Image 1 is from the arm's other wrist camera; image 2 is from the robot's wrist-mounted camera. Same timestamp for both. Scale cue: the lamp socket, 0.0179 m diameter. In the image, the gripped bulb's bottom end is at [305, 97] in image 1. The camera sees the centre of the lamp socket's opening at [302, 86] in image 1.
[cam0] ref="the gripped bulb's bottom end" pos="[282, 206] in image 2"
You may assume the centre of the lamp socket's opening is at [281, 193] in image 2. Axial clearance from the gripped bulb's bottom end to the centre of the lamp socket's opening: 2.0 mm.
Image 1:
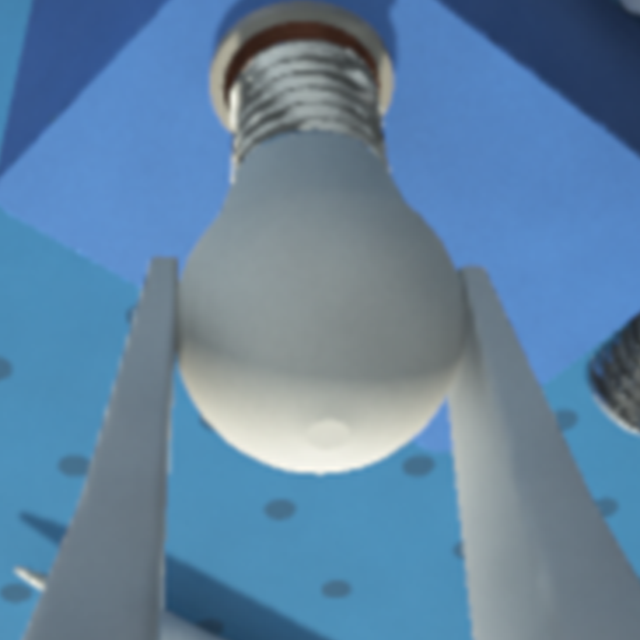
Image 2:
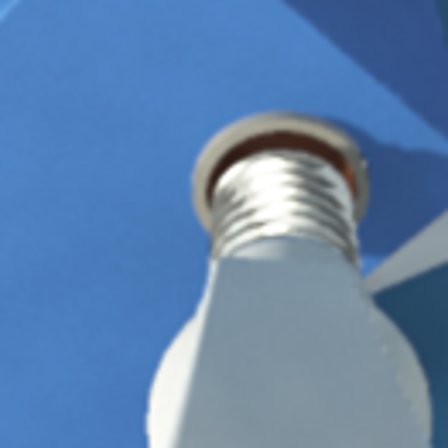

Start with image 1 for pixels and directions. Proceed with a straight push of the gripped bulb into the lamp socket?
Yes. It's lined up and straight, so guide it straight in.
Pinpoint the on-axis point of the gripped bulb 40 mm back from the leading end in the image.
[322, 362]
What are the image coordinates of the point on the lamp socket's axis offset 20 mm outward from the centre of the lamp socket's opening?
[307, 201]
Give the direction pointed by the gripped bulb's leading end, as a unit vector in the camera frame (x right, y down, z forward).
[-0.09, -0.62, 0.78]
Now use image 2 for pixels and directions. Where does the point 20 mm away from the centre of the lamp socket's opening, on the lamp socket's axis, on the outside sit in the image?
[288, 303]
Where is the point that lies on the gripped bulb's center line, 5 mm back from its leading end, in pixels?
[283, 232]
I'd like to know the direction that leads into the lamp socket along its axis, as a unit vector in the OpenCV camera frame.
[-0.08, -0.60, 0.80]
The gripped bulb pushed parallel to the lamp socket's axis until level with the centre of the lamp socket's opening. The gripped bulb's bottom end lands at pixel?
[281, 195]
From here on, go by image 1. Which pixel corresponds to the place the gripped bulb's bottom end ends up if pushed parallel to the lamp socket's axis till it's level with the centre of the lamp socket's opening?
[304, 86]
